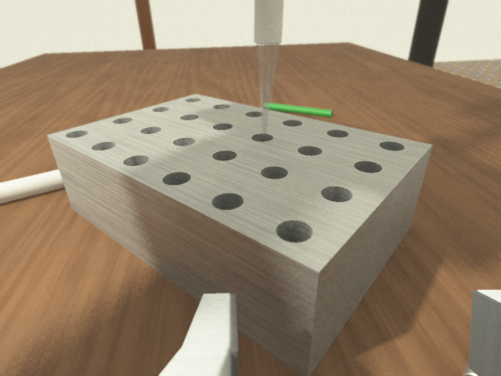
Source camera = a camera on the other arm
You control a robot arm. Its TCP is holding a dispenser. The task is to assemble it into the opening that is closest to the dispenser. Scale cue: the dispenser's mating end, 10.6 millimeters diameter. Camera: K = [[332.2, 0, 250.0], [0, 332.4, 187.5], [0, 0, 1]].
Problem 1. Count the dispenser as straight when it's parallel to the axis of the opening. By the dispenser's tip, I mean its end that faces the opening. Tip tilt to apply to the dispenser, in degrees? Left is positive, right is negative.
-2°

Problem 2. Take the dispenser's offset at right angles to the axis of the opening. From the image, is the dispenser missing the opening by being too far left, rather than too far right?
No

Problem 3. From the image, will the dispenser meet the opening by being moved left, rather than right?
Yes
